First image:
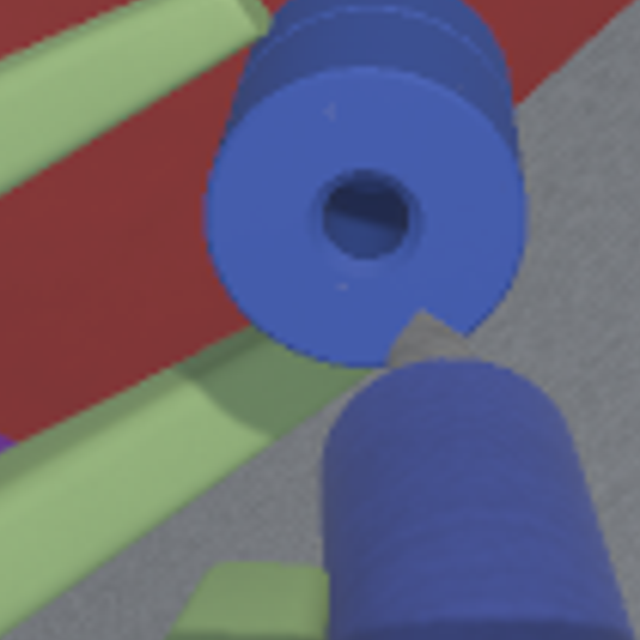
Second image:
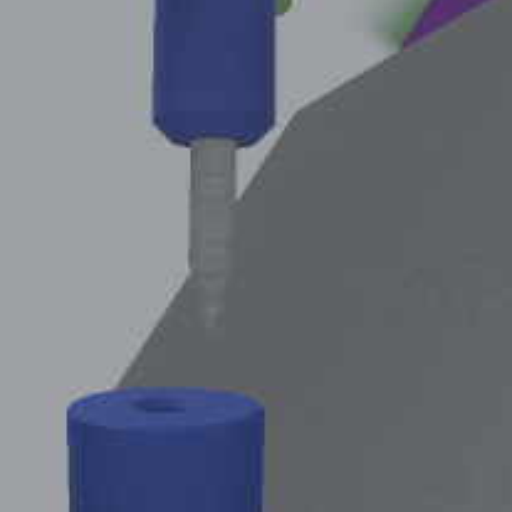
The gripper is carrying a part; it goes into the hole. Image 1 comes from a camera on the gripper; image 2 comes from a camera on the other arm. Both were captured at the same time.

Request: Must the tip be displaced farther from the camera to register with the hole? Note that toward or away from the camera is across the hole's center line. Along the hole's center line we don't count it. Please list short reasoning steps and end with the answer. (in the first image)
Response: The first image: tip at [422, 315], hole at [365, 224]
The second image: tip at [210, 332], hole at [165, 404]
Let g be the gap along the axis, d the offset away from the first image's camera, and s the offset to the right in the first image
s ≈ 3.7 mm
In the first image it looks 5.3 mm out along the axis: 0.35 g + 0.94 d - 0.04 s = 5.3
In the second image it looks 7.6 mm out along the axis: 0.98 g - 0.12 d + 0.17 s = 7.6
Solving: g = 7.5 mm, d = 3.0 mm
Answer: No
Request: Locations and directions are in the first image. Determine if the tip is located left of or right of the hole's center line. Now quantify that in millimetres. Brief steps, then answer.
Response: Tip at [422, 315], hole at [365, 224]
Gap along the axis ≈ 7.5 mm
Pushed straight in, it lands at [422, 270]
Its miss has a component of 59.0 px right
Scale that way ≈ 15.9 px/mm
Offset = 59.0 / 15.9 = 3.7 mm
Answer: 3.7 mm right
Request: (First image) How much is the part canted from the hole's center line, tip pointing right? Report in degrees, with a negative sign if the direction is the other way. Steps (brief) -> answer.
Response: Tip at [422, 315]
30 mm back along its center line: [461, 550]
If it were straight, that would be at [420, 561]
The difference has a component of 40.8 px right
At about 21.62 px/mm, that's 40.8 / 21.62 = 1.9 mm
Its back end leans asin(1.9 / 30) = 4° that way, so its tip points left
Answer: -4
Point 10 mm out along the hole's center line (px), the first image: [360, 282]
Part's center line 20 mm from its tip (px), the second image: [213, 140]
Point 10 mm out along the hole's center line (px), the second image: [165, 308]
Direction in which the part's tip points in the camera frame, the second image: [-0.02, 1.00, 0.07]
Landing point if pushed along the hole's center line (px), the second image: [209, 402]
